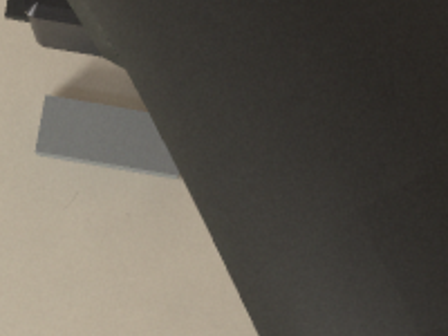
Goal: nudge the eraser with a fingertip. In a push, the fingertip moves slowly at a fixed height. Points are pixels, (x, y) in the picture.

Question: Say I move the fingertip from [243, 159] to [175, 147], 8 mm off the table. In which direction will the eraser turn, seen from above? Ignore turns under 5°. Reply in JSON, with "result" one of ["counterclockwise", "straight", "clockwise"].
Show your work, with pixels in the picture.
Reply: In the picture, it goes mostly left.
The center of mass is at [112, 137].
The push's line passes through the center of mass.
Pushing left, through the center of mass, slides it with almost no turn.
Answer: {"result": "straight"}
